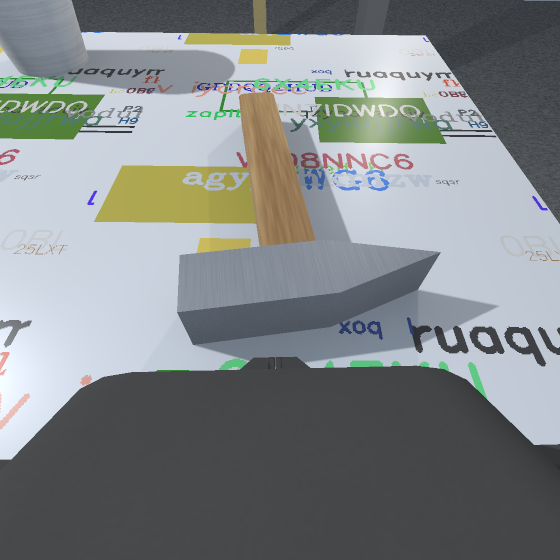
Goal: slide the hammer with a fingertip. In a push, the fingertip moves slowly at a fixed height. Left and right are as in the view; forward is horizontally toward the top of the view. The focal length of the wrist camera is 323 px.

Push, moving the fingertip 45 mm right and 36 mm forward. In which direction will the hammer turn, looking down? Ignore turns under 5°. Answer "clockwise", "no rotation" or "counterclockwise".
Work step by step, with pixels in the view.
The push goes from [275, 364] to [385, 280].
In the view, it goes mostly right.
The center of mass is at [285, 274].
The push's line passes below the center of mass.
Pushing right, below the center of mass, turns it counterclockwise.
Answer: counterclockwise

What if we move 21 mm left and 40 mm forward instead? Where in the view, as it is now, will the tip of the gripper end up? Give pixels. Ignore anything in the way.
[226, 273]

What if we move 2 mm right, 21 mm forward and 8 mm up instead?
[280, 300]

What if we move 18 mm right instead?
[327, 364]

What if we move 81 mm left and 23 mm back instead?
[9, 436]
